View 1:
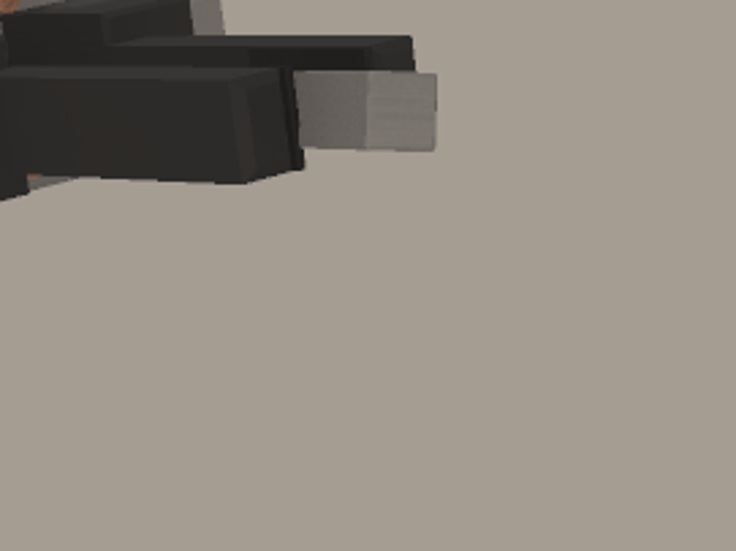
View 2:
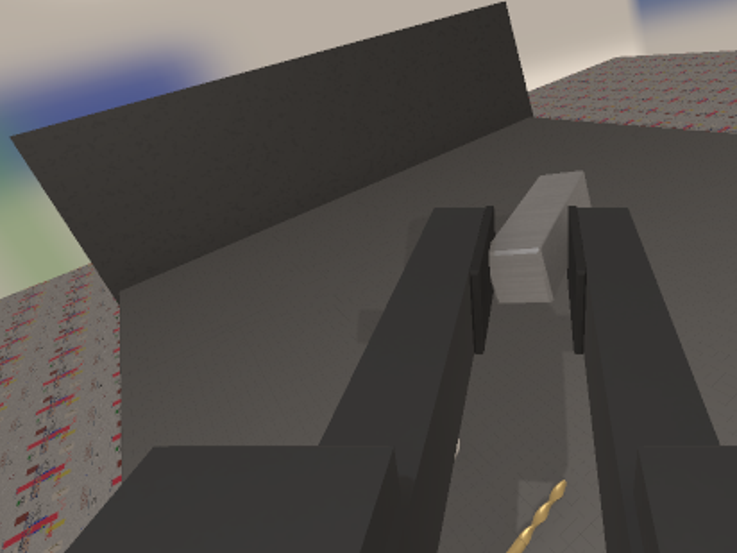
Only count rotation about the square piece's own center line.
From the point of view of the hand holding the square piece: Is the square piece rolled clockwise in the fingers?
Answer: no

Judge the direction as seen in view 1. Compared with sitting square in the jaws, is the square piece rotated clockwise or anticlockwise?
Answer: clockwise

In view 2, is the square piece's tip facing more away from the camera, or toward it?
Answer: away

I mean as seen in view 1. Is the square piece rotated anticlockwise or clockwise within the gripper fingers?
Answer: clockwise

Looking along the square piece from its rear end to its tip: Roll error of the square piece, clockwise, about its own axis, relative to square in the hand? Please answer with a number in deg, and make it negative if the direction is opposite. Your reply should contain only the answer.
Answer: -13
